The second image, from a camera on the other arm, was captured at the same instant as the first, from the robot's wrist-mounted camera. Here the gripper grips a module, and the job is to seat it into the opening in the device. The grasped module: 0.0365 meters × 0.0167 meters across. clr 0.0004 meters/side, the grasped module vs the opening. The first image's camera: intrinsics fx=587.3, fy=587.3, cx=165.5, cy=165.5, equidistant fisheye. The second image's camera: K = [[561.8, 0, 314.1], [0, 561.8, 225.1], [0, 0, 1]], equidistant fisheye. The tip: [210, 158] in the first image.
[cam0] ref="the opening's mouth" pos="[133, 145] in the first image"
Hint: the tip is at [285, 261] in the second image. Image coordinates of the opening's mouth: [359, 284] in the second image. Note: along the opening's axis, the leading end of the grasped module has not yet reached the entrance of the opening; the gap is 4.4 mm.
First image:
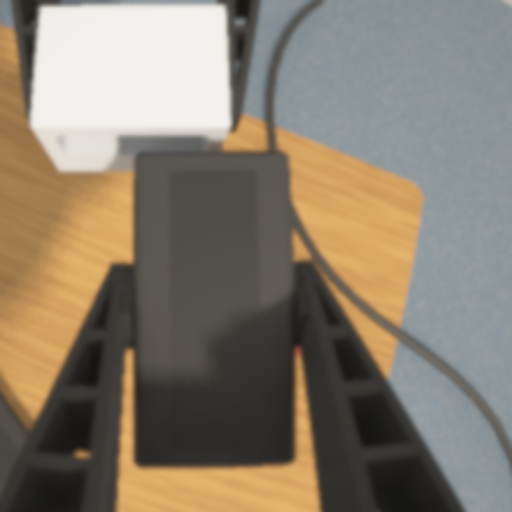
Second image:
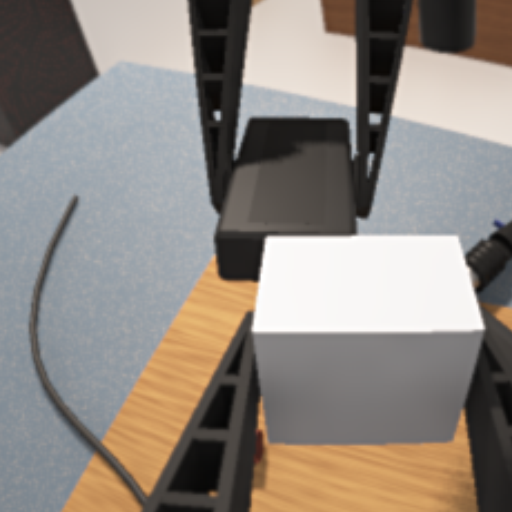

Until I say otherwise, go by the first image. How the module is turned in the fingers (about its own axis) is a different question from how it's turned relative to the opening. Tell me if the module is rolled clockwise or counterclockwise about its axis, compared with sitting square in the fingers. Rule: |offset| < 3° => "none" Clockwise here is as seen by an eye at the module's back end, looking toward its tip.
none
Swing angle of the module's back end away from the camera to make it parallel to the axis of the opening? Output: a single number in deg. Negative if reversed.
0.0
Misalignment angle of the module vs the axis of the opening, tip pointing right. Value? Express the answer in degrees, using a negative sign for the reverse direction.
0.0
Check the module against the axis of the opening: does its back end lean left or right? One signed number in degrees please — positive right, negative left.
0.0
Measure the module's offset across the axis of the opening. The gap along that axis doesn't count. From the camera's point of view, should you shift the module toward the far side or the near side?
The far side
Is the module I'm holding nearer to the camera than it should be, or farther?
It's nearer than it should be.
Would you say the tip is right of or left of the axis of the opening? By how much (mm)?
right, 19.0 mm
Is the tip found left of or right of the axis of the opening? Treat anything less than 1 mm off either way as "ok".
right
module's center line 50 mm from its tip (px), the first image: [213, 369]
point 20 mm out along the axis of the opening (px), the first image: [132, 225]
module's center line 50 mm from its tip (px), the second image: [295, 166]
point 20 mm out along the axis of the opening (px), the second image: [356, 237]
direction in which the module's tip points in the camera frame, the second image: [-0.02, 0.57, -0.82]
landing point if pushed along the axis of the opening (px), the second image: [284, 273]
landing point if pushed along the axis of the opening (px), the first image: [210, 141]
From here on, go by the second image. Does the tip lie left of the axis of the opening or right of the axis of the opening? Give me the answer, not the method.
left
